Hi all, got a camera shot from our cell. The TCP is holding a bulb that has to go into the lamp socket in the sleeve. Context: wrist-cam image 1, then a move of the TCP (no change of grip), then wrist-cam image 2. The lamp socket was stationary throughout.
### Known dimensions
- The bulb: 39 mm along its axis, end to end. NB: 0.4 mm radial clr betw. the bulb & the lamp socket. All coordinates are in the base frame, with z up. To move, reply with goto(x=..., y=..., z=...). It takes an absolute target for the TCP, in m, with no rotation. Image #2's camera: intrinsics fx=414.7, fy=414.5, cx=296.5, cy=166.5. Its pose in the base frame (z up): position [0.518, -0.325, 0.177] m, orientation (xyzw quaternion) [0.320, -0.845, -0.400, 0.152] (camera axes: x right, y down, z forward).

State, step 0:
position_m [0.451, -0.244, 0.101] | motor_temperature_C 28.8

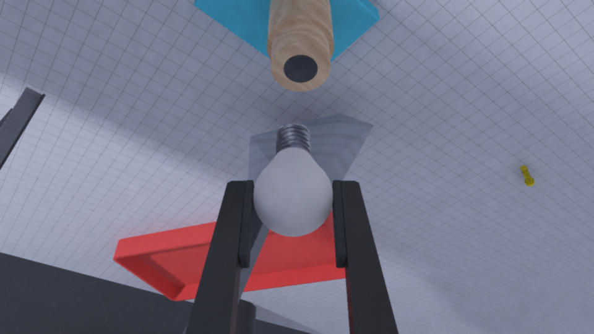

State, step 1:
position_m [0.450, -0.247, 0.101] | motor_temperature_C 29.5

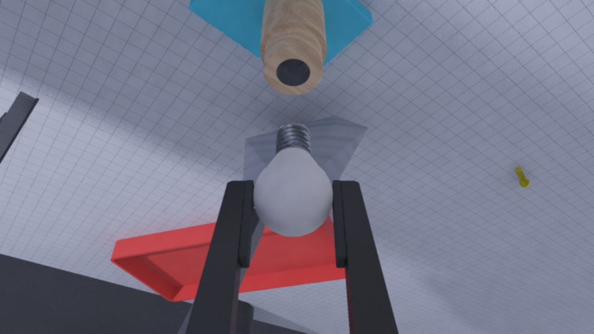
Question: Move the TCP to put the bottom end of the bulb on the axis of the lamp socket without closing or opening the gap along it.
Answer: goto(x=0.454, y=-0.251, z=0.101)
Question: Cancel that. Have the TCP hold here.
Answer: goto(x=0.450, y=-0.247, z=0.101)
